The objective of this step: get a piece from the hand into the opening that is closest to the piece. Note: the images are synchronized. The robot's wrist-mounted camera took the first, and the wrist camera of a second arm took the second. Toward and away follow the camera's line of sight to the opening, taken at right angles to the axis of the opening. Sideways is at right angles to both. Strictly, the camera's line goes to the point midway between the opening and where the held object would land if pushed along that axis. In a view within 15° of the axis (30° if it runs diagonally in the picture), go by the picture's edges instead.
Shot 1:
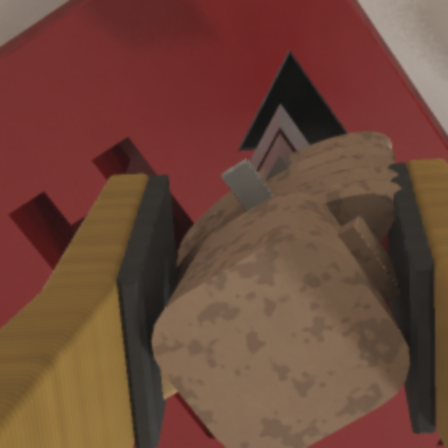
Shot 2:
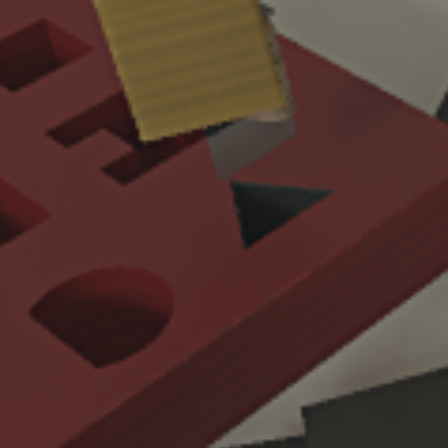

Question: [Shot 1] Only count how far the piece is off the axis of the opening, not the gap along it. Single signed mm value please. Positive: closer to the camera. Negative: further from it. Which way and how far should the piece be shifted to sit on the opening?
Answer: 2
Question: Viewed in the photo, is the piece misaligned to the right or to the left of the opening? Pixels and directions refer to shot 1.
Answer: Left
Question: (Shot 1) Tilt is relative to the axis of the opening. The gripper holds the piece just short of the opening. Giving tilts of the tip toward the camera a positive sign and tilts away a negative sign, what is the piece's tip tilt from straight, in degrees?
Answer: +2°
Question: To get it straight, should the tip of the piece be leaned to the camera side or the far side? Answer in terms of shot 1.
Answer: Lean it 2° to the far side.
